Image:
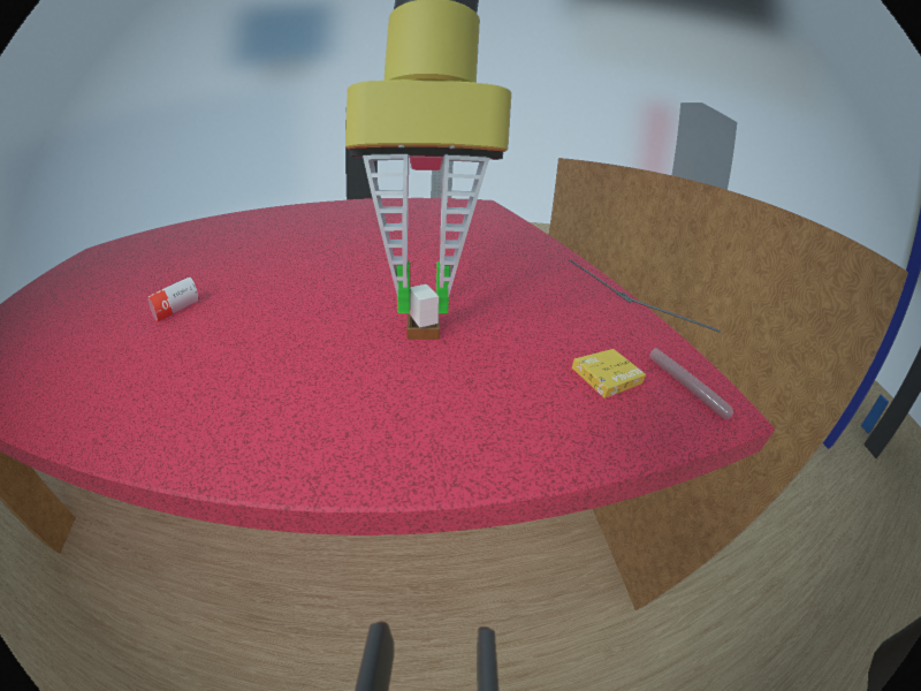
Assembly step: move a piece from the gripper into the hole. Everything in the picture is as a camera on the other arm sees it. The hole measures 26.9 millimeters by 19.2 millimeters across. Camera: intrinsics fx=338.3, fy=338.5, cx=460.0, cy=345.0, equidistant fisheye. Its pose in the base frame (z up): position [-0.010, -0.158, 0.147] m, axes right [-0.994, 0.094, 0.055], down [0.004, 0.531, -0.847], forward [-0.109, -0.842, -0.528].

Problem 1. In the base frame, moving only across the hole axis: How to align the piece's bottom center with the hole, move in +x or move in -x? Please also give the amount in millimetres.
0.0 mm
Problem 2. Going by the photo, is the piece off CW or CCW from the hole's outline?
It's off 23° CCW.
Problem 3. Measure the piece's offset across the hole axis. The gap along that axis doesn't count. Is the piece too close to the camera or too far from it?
Too close
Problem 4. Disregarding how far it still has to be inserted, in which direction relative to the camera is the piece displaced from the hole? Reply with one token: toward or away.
toward
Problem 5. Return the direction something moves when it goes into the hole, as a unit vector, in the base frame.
[0.00, 0.00, -1.00]
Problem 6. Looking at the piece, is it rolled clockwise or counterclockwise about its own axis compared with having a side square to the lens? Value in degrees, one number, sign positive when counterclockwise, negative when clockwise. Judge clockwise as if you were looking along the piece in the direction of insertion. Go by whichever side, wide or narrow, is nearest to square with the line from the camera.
23
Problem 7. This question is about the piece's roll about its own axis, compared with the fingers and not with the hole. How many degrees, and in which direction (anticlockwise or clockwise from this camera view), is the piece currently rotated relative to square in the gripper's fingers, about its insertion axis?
23°, anticlockwise
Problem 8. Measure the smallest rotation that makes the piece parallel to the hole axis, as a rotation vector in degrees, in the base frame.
[4, 0, 0]
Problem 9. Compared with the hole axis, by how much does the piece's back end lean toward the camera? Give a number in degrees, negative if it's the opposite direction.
4
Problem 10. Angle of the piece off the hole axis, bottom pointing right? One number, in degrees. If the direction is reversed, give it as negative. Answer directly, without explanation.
0
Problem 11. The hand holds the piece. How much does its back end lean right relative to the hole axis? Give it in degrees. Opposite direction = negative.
0
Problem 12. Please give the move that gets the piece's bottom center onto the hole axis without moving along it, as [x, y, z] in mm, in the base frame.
[0.0, -6.6, 0.0]
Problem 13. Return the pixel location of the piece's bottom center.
(423, 318)
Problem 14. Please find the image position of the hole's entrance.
(423, 318)
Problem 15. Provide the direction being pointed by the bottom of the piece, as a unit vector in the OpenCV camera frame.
[-0.06, 0.81, 0.59]
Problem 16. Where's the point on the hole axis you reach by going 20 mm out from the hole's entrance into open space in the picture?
(423, 297)
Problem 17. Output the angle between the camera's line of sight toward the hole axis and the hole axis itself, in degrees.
62°
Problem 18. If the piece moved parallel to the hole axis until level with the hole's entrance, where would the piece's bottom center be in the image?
(423, 322)
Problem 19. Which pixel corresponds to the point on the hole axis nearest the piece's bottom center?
(423, 315)
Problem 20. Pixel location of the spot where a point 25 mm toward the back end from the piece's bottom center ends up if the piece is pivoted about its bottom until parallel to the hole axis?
(423, 291)
